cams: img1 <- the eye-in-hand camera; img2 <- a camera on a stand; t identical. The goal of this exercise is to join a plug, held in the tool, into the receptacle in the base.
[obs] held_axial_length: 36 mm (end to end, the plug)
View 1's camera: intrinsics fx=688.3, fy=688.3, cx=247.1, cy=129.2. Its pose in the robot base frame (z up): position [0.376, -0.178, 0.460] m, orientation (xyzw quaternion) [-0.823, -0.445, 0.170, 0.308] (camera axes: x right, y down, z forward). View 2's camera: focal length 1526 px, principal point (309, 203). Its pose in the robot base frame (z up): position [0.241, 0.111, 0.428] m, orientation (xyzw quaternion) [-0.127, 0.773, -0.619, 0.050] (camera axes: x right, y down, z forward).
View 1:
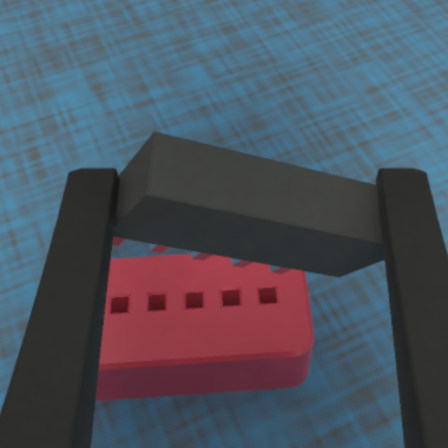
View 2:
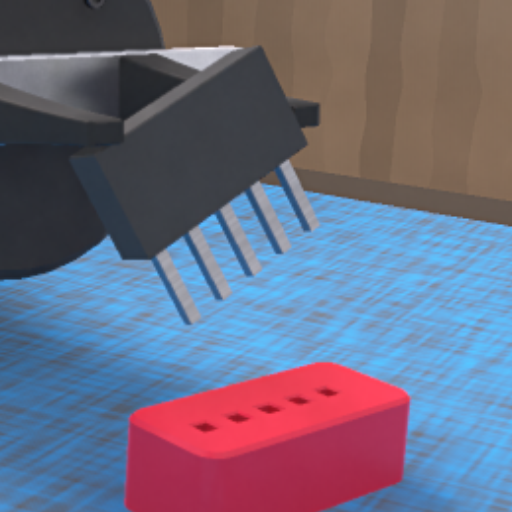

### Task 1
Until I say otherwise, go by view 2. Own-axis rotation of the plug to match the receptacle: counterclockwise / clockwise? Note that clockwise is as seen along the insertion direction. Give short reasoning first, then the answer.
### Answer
Across its bottom, its midline runs from (188, 324) to (316, 225)
Matched to the receptacle, that would run from (192, 324) to (312, 225)
So it's rolled about 4° clockwise
So: Counterclockwise
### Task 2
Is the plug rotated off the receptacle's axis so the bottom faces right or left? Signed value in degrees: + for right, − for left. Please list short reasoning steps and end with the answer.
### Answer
Bottom at (254, 273)
30 mm back along its center line: (182, 131)
If it were straight, that would be at (266, 113)
The difference has a component of 81.5 px left
At about 5.58 px/mm, that's 81.5 / 5.58 = 14.6 mm
Its tail end leans asin(14.6 / 30) = 29° that way, so its bottom points right
So: 29
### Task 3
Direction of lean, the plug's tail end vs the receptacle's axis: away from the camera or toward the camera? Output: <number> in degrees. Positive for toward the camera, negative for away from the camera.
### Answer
6
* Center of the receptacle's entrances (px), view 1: (193, 299)
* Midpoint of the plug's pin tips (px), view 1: (197, 253)
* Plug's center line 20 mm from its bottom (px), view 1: (242, 224)
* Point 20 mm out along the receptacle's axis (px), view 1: (187, 250)
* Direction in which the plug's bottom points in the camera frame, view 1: [-0.42, 0.38, 0.83]
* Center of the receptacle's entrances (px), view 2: (269, 407)
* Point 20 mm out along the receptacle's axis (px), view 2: (277, 305)
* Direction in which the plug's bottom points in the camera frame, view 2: [0.42, 0.86, 0.29]
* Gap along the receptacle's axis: 25.6 mm
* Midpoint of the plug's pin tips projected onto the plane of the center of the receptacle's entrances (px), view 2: (244, 403)
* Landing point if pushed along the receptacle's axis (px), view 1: (205, 316)
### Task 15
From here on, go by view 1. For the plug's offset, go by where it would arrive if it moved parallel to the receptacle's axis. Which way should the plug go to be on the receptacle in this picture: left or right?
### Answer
left
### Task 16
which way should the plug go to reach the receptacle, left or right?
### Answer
left
